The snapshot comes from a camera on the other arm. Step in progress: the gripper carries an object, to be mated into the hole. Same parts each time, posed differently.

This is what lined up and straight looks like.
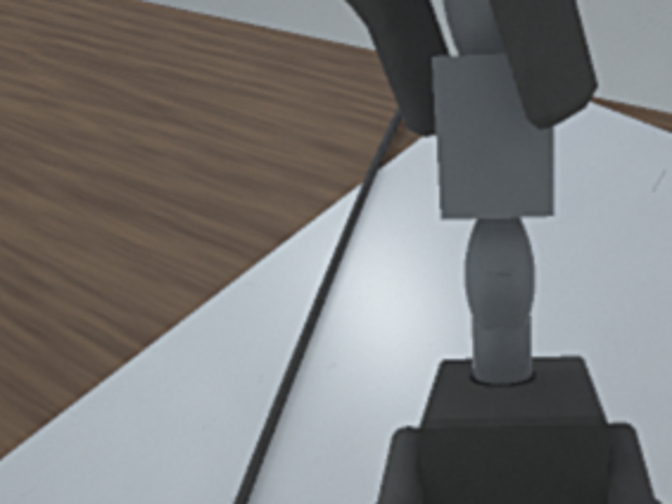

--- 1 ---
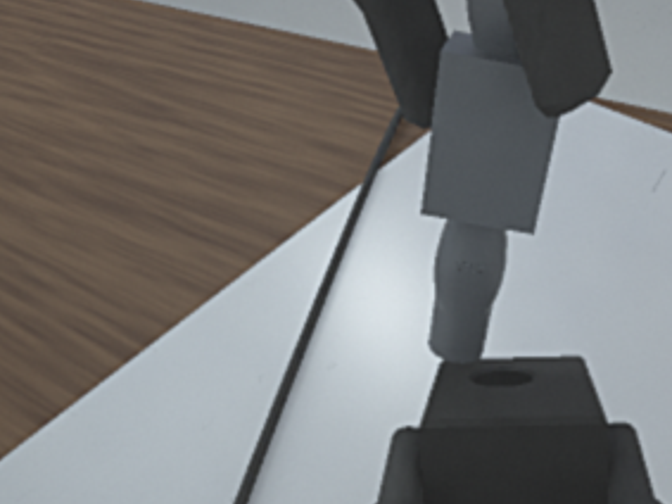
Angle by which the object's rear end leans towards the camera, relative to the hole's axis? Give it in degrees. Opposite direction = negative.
16

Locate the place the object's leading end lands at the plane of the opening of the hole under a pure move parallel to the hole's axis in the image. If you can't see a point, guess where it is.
(456, 368)
